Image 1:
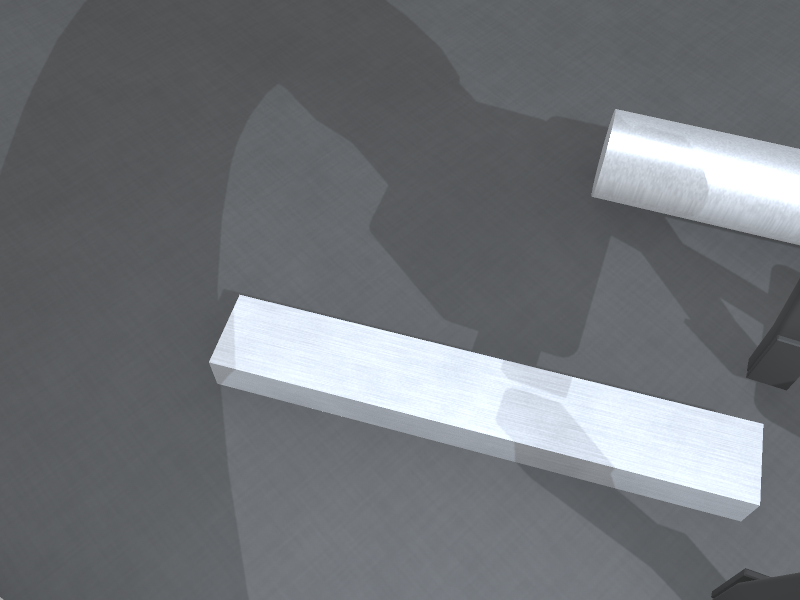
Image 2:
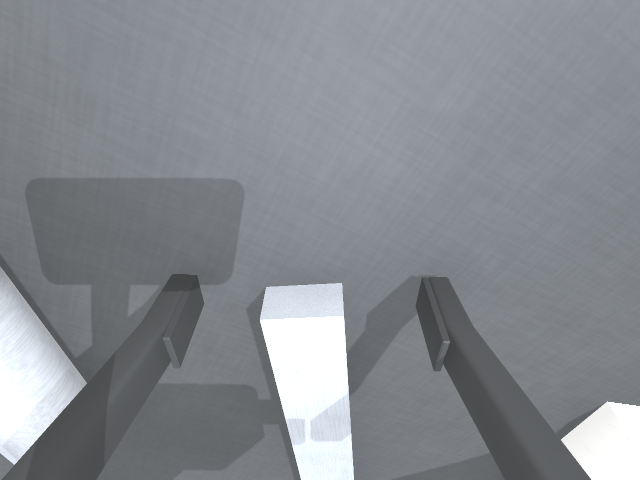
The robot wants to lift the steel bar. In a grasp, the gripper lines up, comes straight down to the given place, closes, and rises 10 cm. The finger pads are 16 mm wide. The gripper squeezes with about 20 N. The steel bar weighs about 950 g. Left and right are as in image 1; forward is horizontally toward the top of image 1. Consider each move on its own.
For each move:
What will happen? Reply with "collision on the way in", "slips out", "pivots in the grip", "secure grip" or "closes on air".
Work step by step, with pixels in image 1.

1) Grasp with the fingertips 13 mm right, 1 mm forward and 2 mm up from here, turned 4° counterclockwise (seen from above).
Open fingertips: [784, 597] and [790, 376]
Their height above the table: 8 mm
Way in: clear.
Between the pads: nothing. They close 5 mm to the side of it.
Answer: closes on air

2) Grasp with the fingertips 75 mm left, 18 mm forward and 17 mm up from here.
Open fingertips: [522, 531] and [583, 321]
Their height above the table: 23 mm
Way in: clear.
Between the pads: nothing. They close 4 mm short of it.
Answer: closes on air

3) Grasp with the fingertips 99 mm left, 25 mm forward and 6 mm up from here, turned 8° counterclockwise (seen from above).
Open fingertips: [463, 527] and [500, 318]
Their height above the table: 12 mm
Way in: clear.
The fingers overlap it by 7 mm from their tips.
Width at the pads: 32 mm
Once gripped, the pads press on it head-on.
Weight: about 950 g
Center of mass: [479, 402], 3 mm horizontally from the middle of where it's gripped
The pads can hold that.
Answer: secure grip

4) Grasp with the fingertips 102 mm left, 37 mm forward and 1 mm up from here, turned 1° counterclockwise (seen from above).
Open fingertips: [437, 494] and [502, 303]
Their height above the table: 6 mm
Way in: clear.
The fingers overlap it by 12 mm from their tips.
Width at the pads: 32 mm
Once gripped, the pads press on it head-on.
Weight: about 950 g
Center of mass: [479, 402], 4 mm horizontally from the middle of where it's gripped
The pads can hold that.
Answer: secure grip
